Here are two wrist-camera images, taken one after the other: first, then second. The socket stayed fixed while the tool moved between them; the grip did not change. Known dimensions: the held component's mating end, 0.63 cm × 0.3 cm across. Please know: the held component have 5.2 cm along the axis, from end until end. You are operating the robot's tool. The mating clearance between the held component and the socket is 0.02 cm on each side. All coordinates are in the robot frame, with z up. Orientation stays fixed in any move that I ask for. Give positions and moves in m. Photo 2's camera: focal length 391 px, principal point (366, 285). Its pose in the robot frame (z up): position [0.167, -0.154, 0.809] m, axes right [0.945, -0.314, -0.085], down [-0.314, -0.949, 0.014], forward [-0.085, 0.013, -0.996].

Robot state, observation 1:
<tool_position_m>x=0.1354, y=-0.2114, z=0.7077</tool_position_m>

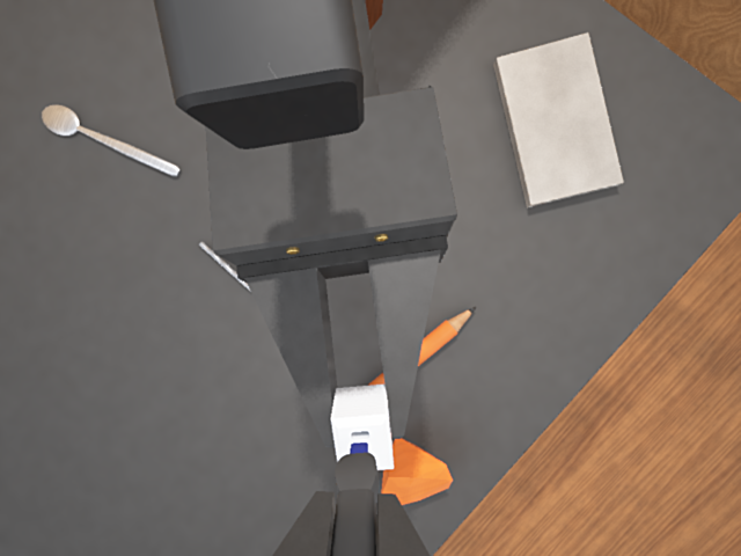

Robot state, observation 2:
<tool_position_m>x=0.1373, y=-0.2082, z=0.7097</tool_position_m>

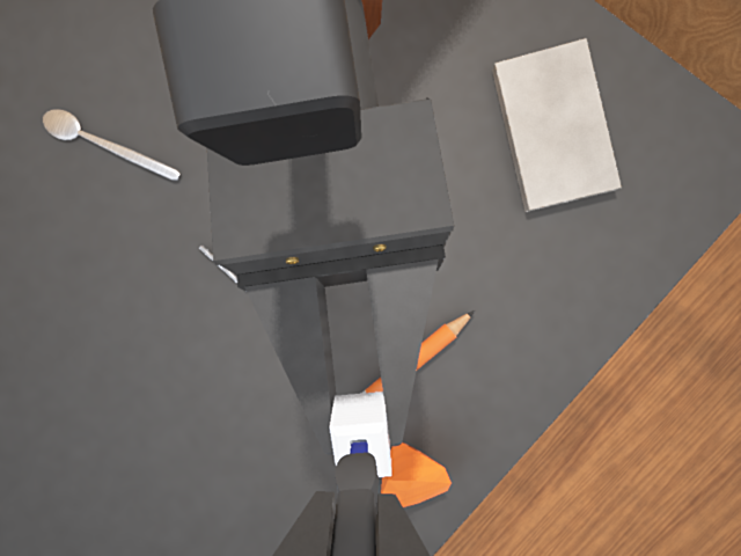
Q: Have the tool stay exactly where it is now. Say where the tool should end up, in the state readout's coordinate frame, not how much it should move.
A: x=0.1373, y=-0.2082, z=0.7097
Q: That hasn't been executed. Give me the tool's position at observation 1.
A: x=0.1354, y=-0.2114, z=0.7077
